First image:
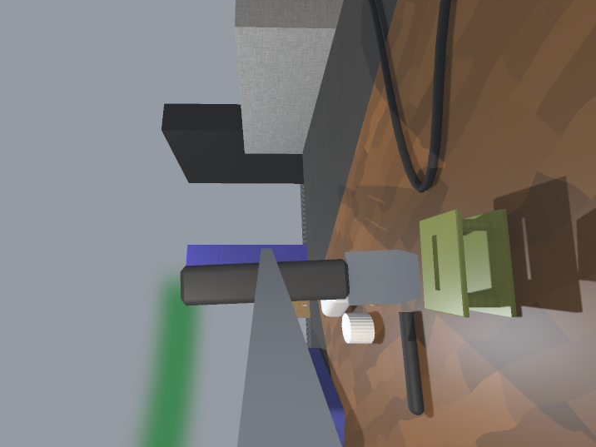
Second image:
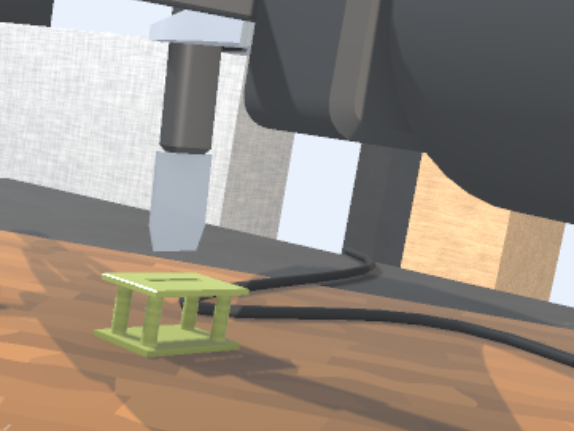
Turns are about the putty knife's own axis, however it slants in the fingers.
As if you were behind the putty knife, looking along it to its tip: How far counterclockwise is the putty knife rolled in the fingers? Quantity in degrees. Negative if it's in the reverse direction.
23
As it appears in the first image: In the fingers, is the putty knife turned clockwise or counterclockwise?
Counterclockwise
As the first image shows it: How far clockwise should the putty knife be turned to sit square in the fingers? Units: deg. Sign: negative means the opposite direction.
23
